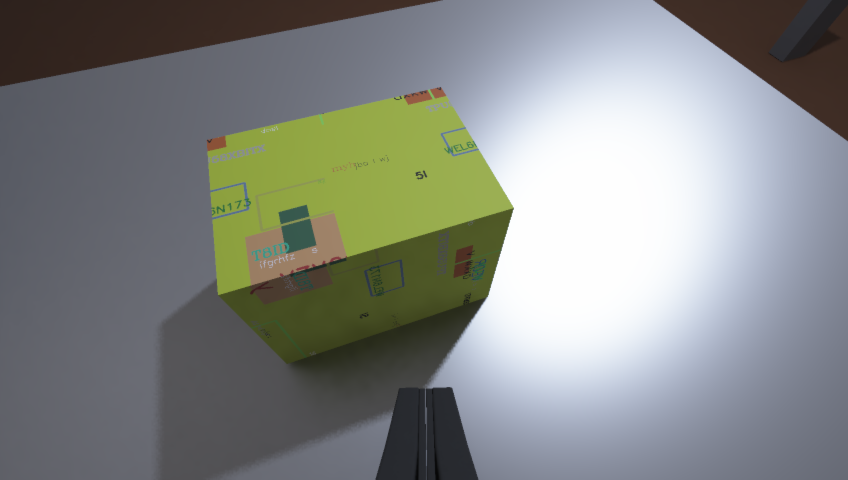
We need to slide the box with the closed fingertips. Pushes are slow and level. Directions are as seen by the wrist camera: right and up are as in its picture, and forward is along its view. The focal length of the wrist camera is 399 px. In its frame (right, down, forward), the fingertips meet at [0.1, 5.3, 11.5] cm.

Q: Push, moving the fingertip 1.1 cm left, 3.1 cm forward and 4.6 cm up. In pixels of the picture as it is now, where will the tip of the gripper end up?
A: [395, 258]

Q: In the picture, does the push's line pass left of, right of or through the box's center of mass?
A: Right of it

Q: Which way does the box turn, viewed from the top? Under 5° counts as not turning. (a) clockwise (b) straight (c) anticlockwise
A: c
